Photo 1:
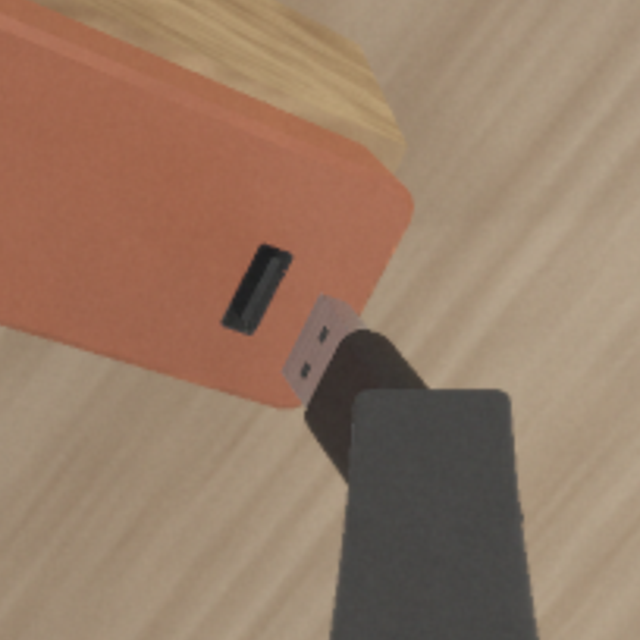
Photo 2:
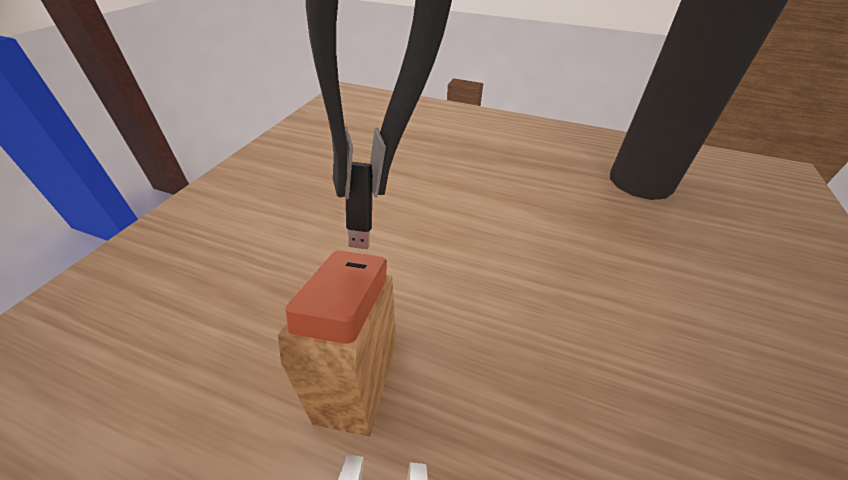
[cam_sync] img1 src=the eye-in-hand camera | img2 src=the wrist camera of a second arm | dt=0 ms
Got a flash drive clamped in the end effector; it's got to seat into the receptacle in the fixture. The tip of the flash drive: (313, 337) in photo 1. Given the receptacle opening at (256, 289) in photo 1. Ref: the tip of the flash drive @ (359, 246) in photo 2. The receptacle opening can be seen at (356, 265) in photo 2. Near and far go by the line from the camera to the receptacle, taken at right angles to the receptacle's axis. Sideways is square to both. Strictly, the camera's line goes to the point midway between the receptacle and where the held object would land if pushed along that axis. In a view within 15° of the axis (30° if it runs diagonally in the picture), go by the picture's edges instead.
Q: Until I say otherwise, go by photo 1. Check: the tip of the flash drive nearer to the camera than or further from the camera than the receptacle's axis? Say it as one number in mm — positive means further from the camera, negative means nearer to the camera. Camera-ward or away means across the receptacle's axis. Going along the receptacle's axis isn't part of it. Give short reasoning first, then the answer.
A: Photo 1: leading end at (313, 337), receptacle at (256, 289)
Photo 2: leading end at (359, 246), receptacle at (356, 265)
Let g be the gap along the axis, d the offset away from photo 1's camera, and s the offset to the right in photo 1
s ≈ 2.4 mm
In photo 1 it looks 9.1 mm out along the axis: 0.53 g + 0.85 d - 0.01 s = 9.1
In photo 2 it looks 11.3 mm out along the axis: 0.87 g + 0.32 d + 0.38 s = 11.3
Solving: g = 10.4 mm, d = 4.3 mm
Answer: 4.3

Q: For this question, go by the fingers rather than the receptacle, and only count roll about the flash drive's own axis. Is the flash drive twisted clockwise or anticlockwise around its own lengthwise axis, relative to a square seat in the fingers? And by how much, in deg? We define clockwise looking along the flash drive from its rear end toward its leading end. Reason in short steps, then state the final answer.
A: Across its leading end, its midline runs from (293, 376) to (334, 297)
Square in the fingers, that would run from (316, 376) to (311, 296)
So it's rolled about 30° clockwise
Answer: Clockwise, 30 degrees

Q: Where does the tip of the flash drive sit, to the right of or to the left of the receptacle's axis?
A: Right

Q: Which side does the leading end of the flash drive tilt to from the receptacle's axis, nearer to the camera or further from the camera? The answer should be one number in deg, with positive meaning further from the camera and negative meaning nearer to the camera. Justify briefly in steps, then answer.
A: Leading end at (313, 337)
10 mm back along its center line: (341, 373)
If it were straight, that would be at (341, 373)
The difference has a component of 0.0 px further from the camera
At about 6.5 px/mm, that's 0.0 / 6.5 = 0.0 mm
Its rear end leans asin(0.0 / 10) = 0° that way
Answer: 0
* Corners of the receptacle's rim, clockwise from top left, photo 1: (261, 244), (292, 255), (251, 334), (221, 324)
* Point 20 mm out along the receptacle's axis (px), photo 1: (307, 360)
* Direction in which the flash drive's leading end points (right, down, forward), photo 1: [-0.42, -0.52, 0.75]
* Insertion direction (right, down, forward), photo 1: [-0.42, -0.52, 0.75]
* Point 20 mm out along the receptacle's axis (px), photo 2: (355, 235)
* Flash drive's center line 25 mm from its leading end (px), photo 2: (359, 208)
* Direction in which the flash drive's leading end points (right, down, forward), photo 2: [-0.08, 0.90, 0.44]
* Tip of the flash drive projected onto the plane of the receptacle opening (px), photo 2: (359, 261)
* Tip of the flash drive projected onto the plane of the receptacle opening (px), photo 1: (287, 302)
